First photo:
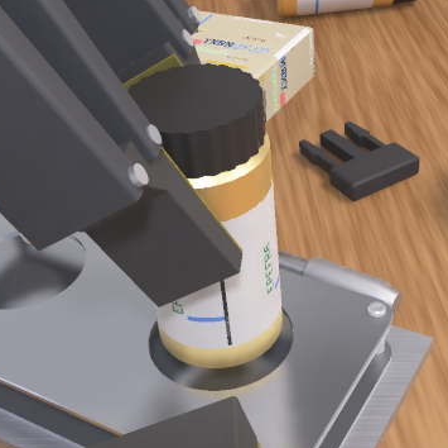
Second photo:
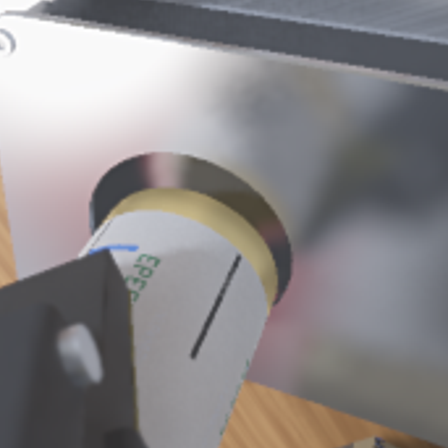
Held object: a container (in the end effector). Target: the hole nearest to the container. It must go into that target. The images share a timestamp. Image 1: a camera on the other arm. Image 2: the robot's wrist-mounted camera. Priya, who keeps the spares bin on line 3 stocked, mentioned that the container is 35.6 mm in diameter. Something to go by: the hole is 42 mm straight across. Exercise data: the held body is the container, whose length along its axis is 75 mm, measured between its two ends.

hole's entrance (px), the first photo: [220, 335]
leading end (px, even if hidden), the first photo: [221, 328]
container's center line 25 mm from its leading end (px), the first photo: [212, 261]
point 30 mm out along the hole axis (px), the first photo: [209, 254]
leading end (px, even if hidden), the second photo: [189, 258]
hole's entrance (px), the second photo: [184, 245]
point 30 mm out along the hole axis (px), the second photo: [120, 356]
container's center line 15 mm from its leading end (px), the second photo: [161, 309]
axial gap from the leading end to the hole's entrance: 0.2 mm
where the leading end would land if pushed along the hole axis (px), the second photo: [190, 257]
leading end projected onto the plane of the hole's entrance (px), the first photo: [221, 328]
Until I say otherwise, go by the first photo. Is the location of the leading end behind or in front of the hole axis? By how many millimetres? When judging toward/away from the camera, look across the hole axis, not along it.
behind, 3.0 mm
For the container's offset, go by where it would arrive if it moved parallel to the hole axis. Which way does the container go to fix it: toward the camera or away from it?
Toward the camera, 3.0 mm.
